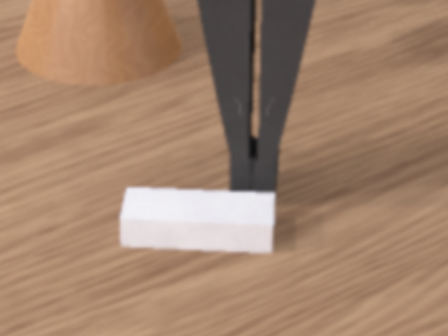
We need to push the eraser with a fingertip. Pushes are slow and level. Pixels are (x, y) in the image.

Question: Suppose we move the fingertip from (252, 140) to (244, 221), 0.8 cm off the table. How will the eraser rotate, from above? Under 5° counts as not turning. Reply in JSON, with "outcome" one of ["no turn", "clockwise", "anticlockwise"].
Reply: {"outcome": "clockwise"}
